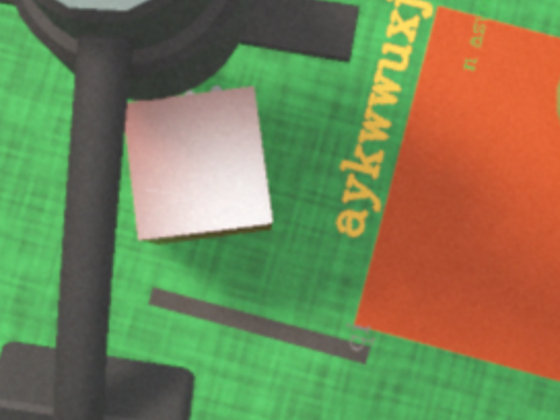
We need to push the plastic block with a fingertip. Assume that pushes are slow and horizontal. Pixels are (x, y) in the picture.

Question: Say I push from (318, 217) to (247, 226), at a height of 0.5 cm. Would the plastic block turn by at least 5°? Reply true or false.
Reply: true
